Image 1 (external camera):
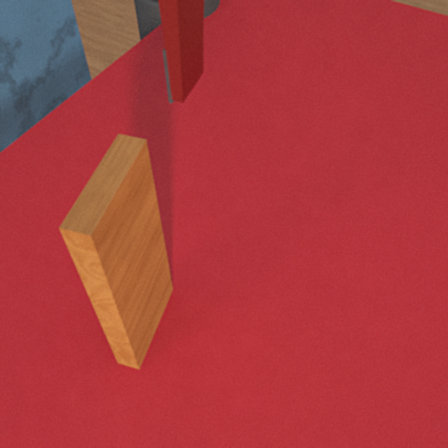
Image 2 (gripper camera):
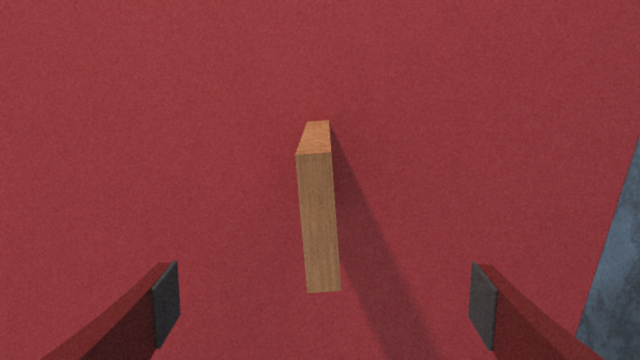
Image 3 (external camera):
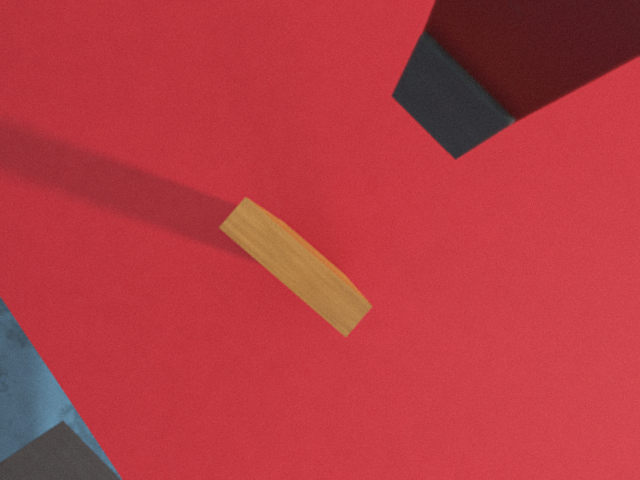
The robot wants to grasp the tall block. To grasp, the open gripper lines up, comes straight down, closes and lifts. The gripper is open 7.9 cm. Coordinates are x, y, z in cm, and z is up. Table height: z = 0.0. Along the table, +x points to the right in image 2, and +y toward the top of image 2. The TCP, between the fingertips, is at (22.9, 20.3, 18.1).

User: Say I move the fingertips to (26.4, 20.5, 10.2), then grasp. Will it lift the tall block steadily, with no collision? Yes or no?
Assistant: No

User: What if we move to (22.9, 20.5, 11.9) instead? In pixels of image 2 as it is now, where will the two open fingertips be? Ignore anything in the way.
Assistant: (224, 218) and (424, 218)

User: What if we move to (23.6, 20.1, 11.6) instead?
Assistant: (244, 224) and (441, 224)

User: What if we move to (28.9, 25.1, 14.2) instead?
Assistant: (387, 102) and (629, 103)

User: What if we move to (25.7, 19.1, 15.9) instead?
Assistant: (287, 295) and (535, 296)

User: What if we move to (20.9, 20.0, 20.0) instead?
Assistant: (74, 333) and (407, 336)

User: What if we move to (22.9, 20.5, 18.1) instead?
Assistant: (178, 281) and (469, 283)

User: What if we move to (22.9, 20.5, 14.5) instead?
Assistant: (209, 238) and (439, 239)
